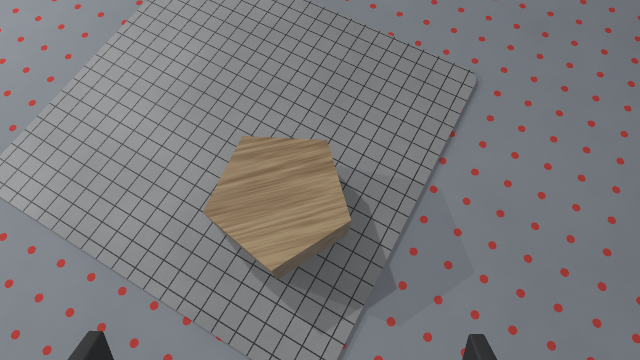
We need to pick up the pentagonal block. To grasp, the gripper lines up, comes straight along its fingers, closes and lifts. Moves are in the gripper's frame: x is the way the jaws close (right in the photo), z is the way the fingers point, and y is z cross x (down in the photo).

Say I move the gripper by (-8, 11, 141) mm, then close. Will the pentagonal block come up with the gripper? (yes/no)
yes

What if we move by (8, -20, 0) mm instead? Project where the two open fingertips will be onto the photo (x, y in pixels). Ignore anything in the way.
(124, 297) and (512, 299)

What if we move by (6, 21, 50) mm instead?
(195, 279) and (431, 281)
